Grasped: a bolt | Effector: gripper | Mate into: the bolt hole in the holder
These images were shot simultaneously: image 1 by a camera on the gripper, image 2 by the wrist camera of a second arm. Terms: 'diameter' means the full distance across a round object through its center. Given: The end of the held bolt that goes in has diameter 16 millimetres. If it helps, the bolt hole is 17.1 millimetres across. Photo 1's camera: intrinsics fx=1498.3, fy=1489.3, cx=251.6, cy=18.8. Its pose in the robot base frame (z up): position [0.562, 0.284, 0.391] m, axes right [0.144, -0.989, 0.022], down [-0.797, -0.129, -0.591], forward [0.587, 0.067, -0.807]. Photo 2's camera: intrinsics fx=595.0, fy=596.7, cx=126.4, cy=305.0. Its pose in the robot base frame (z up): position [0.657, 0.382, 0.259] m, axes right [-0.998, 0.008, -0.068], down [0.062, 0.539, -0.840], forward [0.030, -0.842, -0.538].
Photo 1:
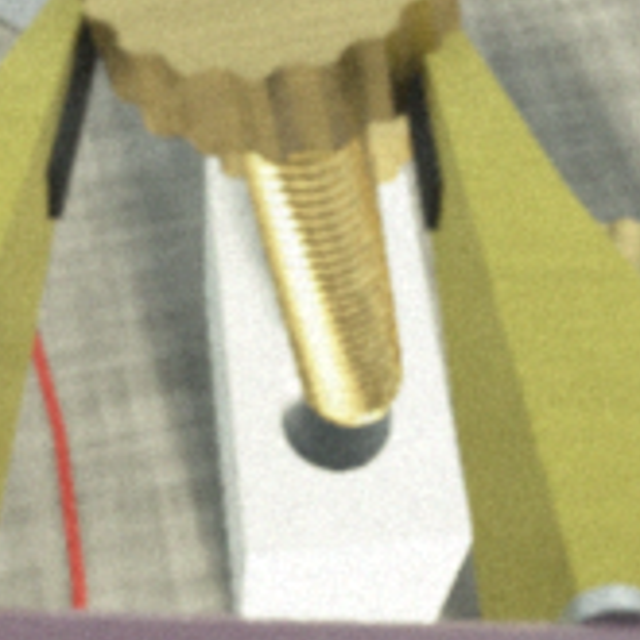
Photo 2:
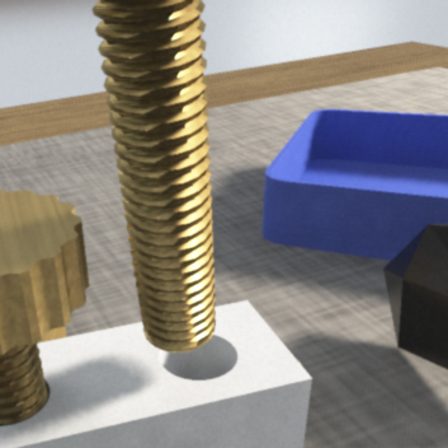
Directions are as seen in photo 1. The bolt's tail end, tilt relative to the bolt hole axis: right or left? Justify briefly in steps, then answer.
Tip at (352, 376)
50 mm back along its center line: (312, 180)
If it were straight, that would be at (384, 209)
The difference has a component of 76.6 px left
At about 8.41 px/mm, that's 76.6 / 8.41 = 9.1 mm
Its tail end leans asin(9.1 / 50) = 10° that way, so its tip points right
=> left

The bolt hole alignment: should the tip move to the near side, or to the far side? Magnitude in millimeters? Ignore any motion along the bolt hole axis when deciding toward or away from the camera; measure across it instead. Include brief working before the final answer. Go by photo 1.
Photo 1: tip at (352, 376), bolt hole at (336, 417)
Photo 2: tip at (179, 327), bolt hole at (198, 355)
Let g be the gap along the axis, d the offset away from photo 1's camera, and s the offset to the right in photo 1
s ≈ 1.1 mm
In photo 1 it looks 6.1 mm out along the axis: 0.37 g + 0.93 d - 0.01 s = 6.1
In photo 2 it looks 5.9 mm out along the axis: 0.79 g - 0.02 d + 0.61 s = 5.9
Solving: g = 6.7 mm, d = 3.9 mm
=> 3.9 mm to the near side

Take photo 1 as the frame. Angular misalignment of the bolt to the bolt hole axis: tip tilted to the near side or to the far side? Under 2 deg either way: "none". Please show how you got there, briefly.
Tip at (352, 376)
50 mm back along its center line: (312, 180)
If it were straight, that would be at (384, 209)
The difference has a component of 18.3 px to the far side
At about 7.27 px/mm, that's 18.3 / 7.27 = 2.5 mm
Its tail end leans asin(2.5 / 50) = 3° that way, so its tip points to the near side
=> near side

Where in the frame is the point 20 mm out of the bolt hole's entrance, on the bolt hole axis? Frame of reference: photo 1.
(346, 362)

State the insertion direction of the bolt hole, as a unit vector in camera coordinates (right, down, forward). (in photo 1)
[-0.02, 0.59, 0.81]

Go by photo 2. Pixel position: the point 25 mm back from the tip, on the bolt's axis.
(170, 233)

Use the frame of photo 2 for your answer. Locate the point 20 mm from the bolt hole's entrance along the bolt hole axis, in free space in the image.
(197, 275)

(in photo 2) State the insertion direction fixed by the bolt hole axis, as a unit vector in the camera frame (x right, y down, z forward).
[0.07, 0.84, 0.54]

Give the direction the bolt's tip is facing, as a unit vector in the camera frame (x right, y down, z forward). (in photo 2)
[0.13, 0.72, 0.68]

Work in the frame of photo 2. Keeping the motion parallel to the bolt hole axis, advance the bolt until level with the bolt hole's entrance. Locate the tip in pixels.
(180, 352)

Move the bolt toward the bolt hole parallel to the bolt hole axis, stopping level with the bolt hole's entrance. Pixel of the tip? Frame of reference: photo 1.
(348, 394)

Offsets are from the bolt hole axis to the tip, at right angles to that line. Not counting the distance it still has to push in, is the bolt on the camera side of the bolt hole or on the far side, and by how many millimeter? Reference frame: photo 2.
On the far side, 1.1 mm.

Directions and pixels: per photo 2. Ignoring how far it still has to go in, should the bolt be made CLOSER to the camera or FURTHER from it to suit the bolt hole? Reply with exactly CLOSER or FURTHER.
CLOSER
